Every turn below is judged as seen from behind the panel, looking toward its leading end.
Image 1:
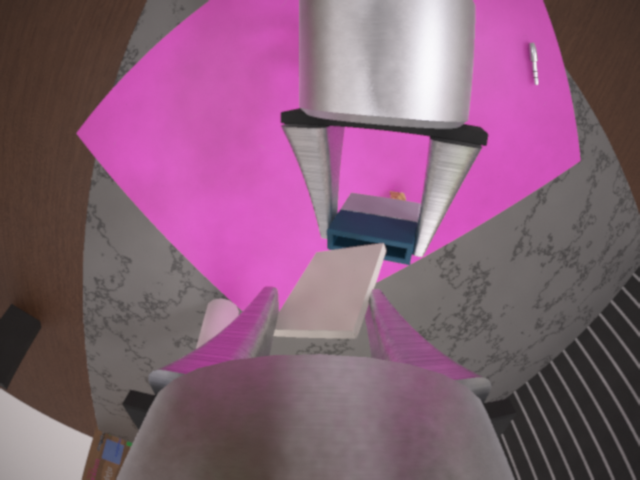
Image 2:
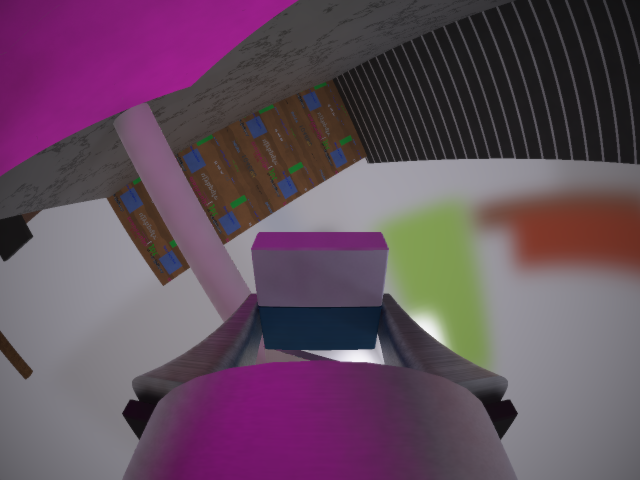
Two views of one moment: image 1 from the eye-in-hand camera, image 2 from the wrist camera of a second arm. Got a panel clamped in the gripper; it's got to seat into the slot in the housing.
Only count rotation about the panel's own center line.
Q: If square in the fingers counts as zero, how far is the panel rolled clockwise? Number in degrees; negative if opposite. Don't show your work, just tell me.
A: -23
